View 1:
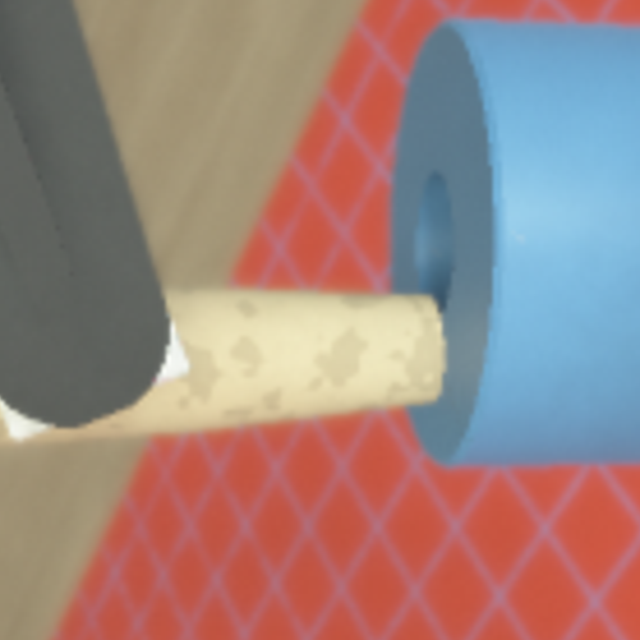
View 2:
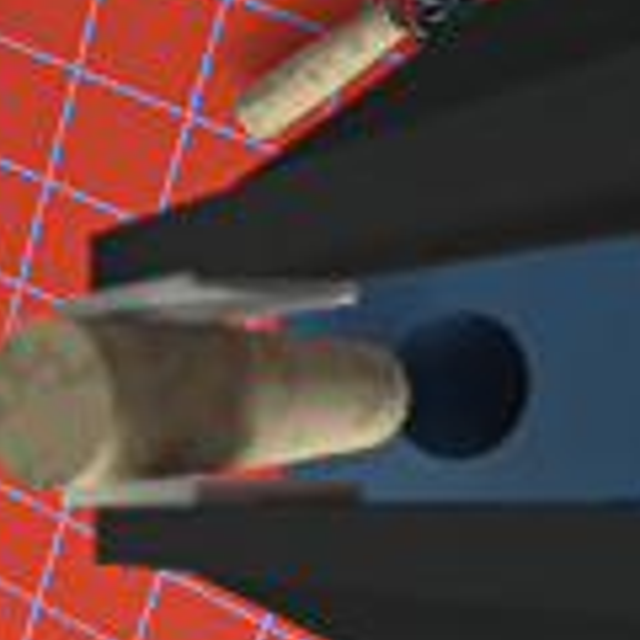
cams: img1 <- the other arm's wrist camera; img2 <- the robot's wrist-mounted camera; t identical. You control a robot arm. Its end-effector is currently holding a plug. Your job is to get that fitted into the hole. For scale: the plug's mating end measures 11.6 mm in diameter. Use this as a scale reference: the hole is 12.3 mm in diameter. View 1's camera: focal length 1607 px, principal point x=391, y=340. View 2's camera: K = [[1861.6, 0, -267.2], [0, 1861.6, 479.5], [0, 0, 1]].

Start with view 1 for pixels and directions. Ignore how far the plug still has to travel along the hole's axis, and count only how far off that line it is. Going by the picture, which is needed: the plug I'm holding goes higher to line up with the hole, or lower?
higher
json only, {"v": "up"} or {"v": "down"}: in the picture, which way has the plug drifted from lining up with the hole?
{"v": "down"}
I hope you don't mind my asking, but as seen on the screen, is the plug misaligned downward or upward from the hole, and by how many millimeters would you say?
Downward, 8 mm
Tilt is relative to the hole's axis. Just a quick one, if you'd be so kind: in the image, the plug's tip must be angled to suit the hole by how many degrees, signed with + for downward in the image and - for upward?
+2°
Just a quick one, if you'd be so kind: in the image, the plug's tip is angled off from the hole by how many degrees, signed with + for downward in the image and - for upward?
-2°
